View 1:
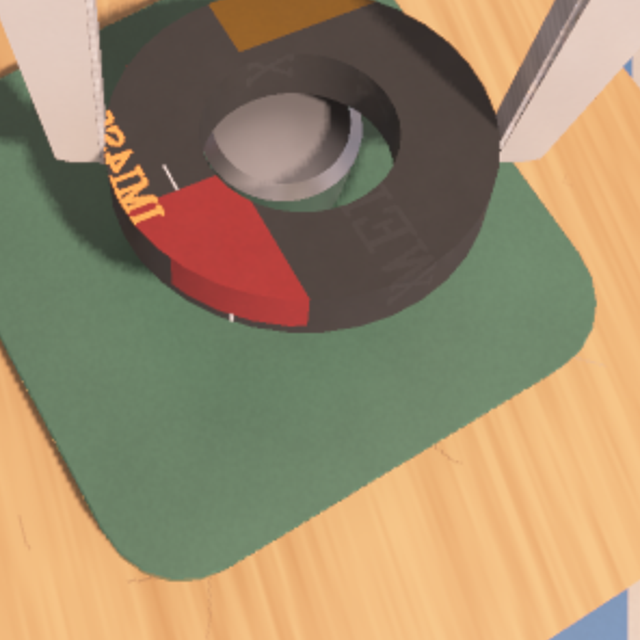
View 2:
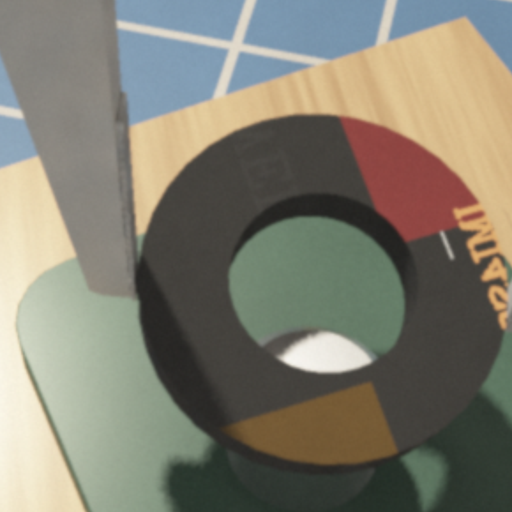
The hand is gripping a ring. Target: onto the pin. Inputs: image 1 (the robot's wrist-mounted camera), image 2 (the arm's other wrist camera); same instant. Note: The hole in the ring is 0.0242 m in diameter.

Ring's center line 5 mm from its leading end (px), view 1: (298, 143)
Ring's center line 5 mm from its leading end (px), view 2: (320, 287)
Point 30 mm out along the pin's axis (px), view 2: (339, 260)
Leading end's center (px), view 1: (296, 167)
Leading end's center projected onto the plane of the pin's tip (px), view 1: (290, 186)

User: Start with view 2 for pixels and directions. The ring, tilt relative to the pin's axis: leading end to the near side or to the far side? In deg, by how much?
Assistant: Far side, 14 deg

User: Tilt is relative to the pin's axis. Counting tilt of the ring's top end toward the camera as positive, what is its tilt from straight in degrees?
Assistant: 14°

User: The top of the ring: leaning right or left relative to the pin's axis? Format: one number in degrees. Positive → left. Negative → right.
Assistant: -5

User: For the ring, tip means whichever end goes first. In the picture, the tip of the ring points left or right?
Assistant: left
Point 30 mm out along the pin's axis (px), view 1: (310, 5)
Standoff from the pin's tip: 7 mm
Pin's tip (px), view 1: (280, 118)
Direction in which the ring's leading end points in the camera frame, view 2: [-0.04, 0.29, 0.95]
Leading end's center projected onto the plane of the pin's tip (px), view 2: (309, 327)

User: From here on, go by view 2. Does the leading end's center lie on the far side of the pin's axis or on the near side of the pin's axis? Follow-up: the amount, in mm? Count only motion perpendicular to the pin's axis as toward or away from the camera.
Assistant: Far side, 10 mm
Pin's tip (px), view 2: (312, 389)
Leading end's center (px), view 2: (314, 300)
